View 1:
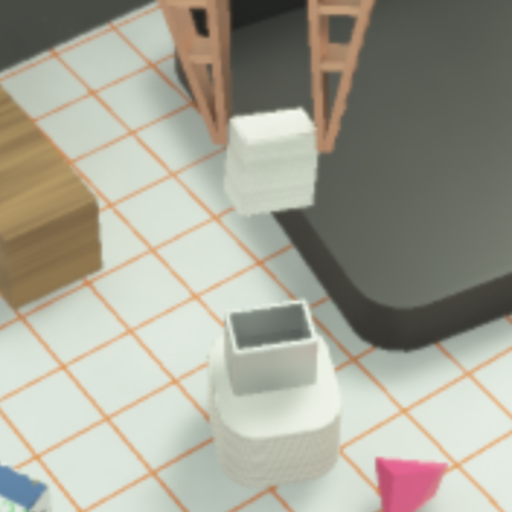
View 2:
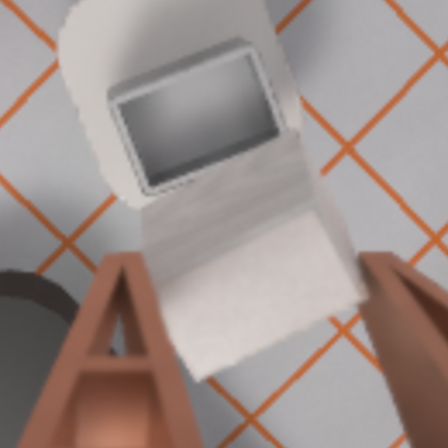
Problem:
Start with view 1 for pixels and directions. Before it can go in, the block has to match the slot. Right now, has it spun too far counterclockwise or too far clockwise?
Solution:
counterclockwise
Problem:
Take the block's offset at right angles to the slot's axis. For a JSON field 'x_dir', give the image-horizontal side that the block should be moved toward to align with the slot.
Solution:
right
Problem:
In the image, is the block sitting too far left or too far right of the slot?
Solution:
Left
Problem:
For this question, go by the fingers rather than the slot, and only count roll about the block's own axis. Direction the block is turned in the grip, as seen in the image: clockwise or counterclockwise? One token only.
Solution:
counterclockwise
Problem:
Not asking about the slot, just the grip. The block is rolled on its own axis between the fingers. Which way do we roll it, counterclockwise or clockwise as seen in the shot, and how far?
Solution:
Clockwise, 32°
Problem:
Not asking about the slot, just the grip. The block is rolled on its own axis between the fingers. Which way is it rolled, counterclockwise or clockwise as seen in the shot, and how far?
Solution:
Counterclockwise, 32°
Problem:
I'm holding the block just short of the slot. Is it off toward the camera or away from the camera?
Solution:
It's off away from the camera.
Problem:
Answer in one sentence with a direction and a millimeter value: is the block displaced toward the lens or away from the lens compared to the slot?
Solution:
It is displaced 5.5 mm away from the lens.
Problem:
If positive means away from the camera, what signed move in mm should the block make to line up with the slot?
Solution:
-5.5 mm
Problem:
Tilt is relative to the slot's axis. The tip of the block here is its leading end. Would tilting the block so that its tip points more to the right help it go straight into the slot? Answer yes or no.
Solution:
yes
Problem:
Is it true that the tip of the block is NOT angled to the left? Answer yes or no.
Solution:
no
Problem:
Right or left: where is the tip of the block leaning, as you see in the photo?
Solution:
left
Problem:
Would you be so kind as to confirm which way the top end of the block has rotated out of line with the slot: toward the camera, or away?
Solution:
Away
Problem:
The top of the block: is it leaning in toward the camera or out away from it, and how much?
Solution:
Out away from the camera, 11 degrees
